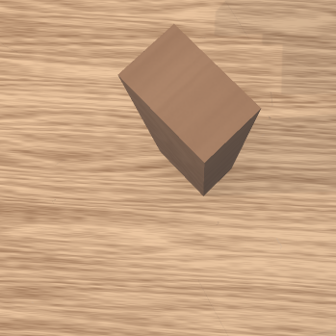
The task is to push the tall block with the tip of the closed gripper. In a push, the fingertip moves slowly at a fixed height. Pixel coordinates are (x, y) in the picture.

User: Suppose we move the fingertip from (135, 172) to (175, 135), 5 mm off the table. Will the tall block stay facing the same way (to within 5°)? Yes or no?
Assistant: No
